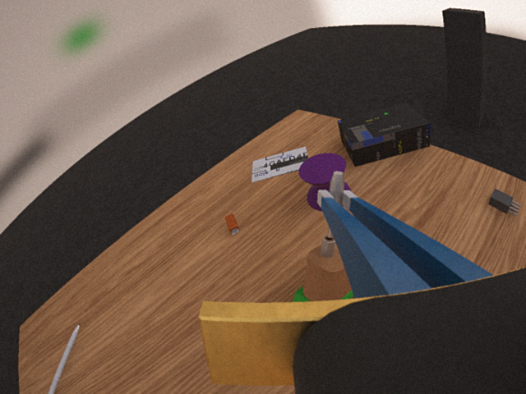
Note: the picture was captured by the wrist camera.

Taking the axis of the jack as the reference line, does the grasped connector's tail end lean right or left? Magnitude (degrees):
0°
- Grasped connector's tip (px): (329, 237)
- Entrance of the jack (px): (329, 238)
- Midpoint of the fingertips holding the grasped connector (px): (333, 196)
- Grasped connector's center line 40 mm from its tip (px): (337, 185)
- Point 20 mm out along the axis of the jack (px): (333, 213)
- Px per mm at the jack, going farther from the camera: 0.8
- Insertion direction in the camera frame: [0.00, 0.91, 0.42]
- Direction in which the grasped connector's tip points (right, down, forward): [0.00, 0.90, 0.43]
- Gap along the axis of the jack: 1.4 mm
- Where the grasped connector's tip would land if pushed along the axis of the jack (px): (329, 238)
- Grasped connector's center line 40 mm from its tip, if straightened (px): (336, 185)
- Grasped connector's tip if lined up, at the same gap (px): (329, 236)
